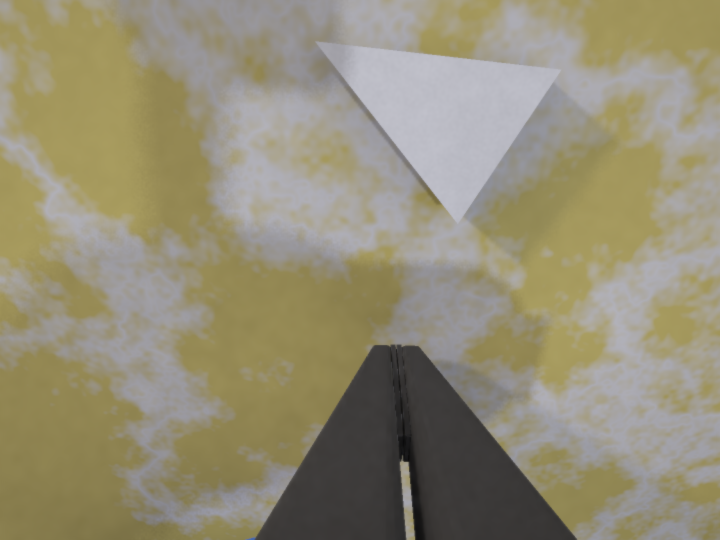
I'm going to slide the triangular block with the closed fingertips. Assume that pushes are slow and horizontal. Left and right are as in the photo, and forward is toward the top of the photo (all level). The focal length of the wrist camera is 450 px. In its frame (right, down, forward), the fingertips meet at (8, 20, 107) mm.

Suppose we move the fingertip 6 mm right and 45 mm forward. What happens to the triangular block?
It slides, and turns counterclockwise by about 25° (seen from above).

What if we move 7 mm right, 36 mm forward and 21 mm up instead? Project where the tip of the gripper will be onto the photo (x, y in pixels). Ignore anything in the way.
(450, 255)

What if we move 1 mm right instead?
(401, 355)
